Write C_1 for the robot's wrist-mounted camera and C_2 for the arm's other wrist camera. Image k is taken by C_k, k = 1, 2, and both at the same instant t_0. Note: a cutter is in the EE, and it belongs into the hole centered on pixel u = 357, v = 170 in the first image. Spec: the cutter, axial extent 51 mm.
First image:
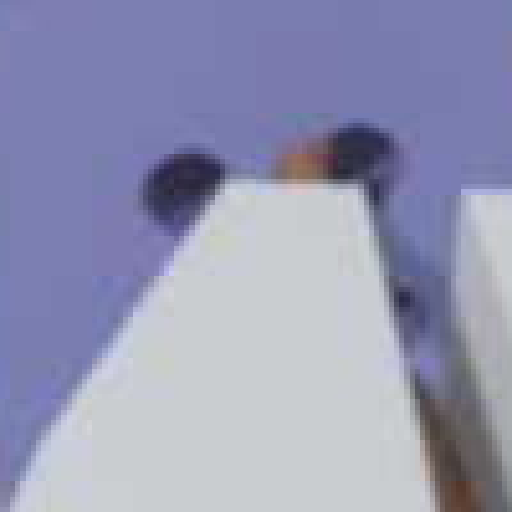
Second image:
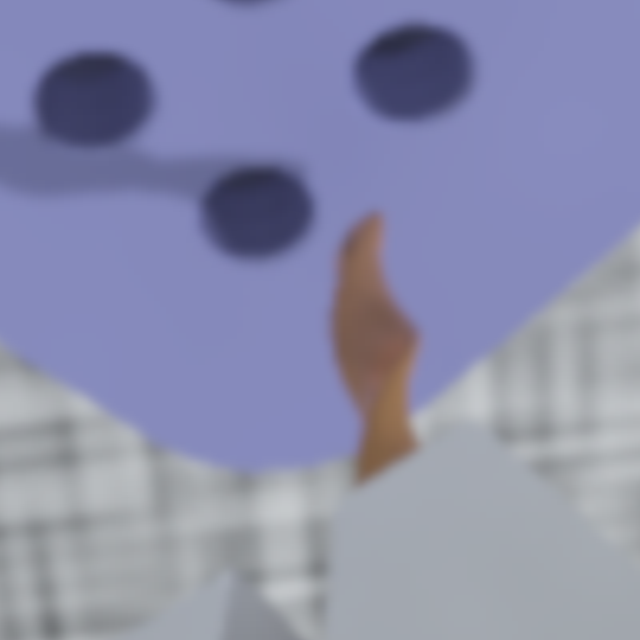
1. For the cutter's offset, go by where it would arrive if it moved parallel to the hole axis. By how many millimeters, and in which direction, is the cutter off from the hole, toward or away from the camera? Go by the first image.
3.1 mm toward the camera
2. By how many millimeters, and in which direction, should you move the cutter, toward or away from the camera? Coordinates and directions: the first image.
3.1 mm away from the camera
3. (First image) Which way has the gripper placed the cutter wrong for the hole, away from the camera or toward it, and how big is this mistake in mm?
Toward the camera, 3.1 mm.
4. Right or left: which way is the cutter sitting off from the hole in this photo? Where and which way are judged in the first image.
left
